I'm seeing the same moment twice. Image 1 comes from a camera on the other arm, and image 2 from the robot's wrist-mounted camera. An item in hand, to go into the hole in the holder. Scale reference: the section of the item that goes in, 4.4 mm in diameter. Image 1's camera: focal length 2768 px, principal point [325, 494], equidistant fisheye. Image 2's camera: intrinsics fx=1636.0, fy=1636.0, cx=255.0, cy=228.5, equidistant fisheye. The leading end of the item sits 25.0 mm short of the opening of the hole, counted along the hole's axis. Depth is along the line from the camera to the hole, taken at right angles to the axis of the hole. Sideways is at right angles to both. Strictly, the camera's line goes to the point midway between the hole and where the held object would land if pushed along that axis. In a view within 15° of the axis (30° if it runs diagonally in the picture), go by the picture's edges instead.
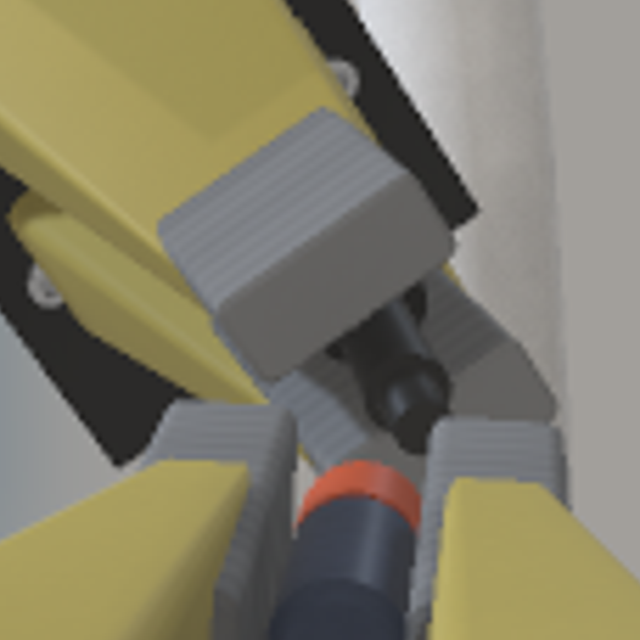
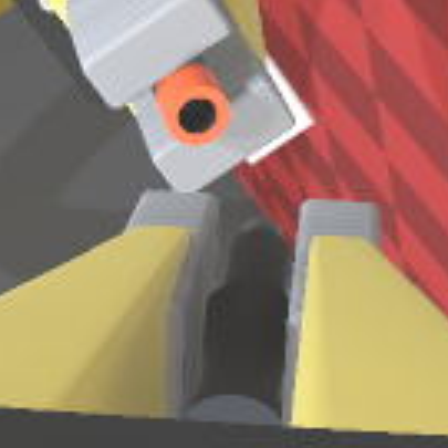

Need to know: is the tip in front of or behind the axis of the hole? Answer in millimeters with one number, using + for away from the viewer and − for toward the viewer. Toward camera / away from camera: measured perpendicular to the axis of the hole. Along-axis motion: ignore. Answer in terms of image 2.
+2.7

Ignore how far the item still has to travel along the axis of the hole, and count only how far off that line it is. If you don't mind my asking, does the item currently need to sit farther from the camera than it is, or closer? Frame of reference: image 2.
closer

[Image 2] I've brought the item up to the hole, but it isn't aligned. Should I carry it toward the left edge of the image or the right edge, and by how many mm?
The left edge, 1.0 mm

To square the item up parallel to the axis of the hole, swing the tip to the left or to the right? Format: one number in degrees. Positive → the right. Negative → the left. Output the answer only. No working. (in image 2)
-13

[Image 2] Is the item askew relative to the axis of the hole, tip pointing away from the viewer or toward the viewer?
away
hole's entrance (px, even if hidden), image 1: [363, 523]
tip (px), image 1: [424, 429]
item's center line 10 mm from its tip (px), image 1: [395, 369]
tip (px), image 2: [262, 235]
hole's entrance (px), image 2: [197, 116]
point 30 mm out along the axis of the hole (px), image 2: [255, 242]
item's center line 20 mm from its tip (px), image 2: [250, 319]
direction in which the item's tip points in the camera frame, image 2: [0.06, -0.39, 0.92]
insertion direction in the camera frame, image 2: [-0.23, -0.49, 0.84]
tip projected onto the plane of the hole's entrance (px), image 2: [214, 131]
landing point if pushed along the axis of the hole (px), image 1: [410, 533]

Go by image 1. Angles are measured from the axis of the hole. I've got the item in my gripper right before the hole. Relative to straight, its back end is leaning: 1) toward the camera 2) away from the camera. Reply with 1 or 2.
1

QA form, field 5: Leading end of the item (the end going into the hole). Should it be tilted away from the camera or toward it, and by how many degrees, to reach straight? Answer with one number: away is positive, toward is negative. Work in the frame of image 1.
-9°
